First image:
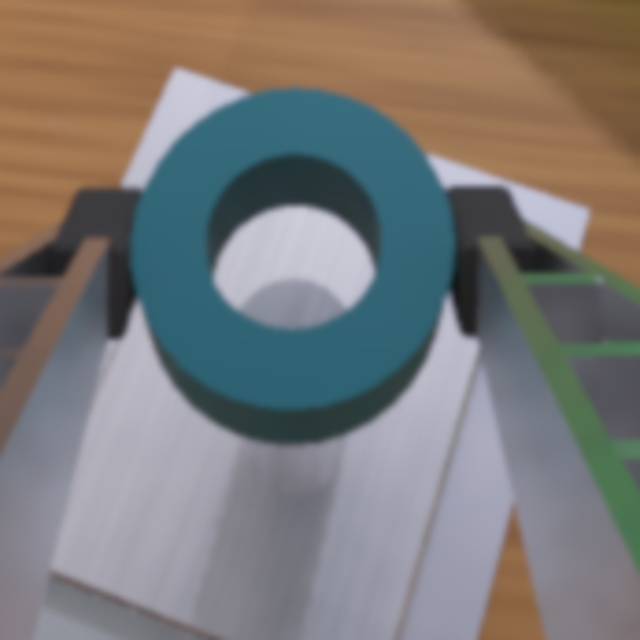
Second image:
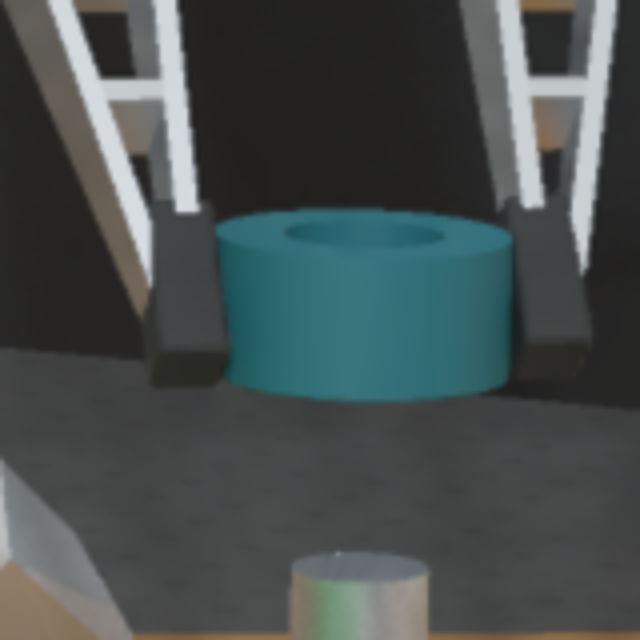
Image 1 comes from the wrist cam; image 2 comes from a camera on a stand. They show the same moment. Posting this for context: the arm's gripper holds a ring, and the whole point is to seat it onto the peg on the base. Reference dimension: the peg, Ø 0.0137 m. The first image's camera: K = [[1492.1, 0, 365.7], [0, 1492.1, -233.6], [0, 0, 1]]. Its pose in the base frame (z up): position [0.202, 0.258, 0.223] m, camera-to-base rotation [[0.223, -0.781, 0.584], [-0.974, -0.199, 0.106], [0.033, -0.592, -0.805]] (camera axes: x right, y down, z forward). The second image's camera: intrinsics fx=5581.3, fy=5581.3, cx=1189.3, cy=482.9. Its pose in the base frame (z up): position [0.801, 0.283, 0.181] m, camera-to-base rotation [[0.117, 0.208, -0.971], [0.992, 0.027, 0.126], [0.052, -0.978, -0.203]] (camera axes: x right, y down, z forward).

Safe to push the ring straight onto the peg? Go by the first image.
Yes. It's lined up and straight, so guide it straight on.
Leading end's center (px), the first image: [294, 286]
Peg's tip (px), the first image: [292, 341]
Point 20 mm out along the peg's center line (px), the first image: [291, 284]
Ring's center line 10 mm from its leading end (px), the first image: [294, 253]
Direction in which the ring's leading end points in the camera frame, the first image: [-0.03, 0.59, 0.81]
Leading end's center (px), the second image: [361, 374]
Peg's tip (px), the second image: [360, 567]
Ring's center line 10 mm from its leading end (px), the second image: [363, 275]
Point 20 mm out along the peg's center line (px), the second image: [364, 372]
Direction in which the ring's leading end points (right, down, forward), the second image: [-0.05, 0.98, 0.20]
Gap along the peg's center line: 20 mm
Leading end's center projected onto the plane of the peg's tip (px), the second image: [356, 567]
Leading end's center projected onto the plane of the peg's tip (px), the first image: [295, 343]
